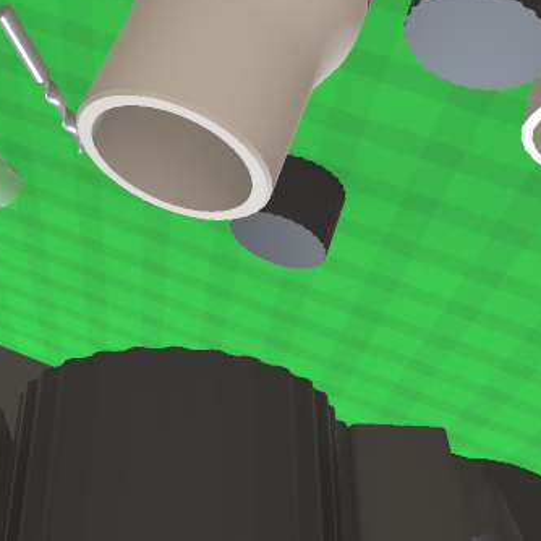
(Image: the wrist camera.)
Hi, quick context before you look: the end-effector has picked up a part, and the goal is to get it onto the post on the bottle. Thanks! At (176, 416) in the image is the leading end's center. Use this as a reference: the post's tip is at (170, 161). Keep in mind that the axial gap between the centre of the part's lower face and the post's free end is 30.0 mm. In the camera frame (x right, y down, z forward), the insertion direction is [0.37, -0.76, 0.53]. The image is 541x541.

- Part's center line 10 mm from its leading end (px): (172, 521)
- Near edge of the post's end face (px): (187, 109)
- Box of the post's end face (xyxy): [78, 95, 266, 219]
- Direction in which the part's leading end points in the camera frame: [0.05, -0.77, 0.63]
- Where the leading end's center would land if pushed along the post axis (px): (270, 174)
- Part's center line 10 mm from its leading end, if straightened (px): (137, 515)
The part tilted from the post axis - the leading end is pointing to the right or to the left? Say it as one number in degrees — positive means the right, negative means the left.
-18
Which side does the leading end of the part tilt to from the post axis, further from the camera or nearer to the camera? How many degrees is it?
Further, 7°
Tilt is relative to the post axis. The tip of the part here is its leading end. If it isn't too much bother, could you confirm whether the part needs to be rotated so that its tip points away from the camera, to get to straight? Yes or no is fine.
No
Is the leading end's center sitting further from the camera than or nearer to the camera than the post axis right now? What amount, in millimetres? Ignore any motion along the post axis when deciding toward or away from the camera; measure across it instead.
Nearer, 6.3 mm
